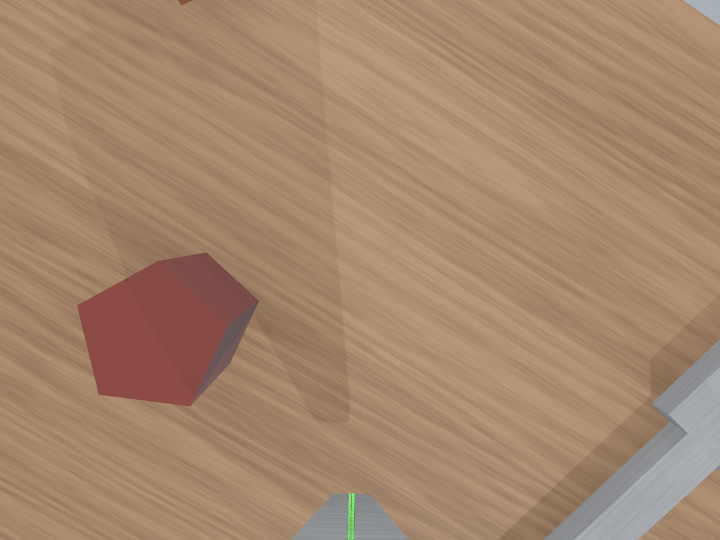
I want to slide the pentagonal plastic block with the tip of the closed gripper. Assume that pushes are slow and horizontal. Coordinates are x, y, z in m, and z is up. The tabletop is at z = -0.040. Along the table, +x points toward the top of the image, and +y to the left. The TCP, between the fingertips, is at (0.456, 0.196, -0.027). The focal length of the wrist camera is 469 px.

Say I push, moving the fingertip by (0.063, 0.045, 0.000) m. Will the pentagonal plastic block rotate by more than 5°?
Yes

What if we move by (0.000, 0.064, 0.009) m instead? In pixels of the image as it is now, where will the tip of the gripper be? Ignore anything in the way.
(129, 520)
